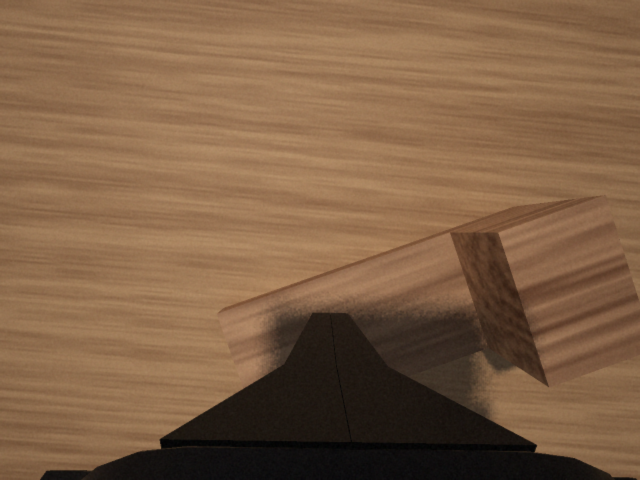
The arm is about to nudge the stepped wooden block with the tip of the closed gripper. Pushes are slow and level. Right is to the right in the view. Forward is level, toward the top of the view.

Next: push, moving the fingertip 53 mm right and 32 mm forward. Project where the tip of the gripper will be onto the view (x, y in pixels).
(491, 219)

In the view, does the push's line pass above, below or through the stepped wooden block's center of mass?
Above it

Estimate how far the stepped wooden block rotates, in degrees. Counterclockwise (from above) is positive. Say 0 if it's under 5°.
-11

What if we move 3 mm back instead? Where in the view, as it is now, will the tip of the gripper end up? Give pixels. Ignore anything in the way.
(329, 324)

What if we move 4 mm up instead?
(330, 320)

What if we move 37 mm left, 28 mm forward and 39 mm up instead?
(159, 229)

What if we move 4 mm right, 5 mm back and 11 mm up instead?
(346, 343)
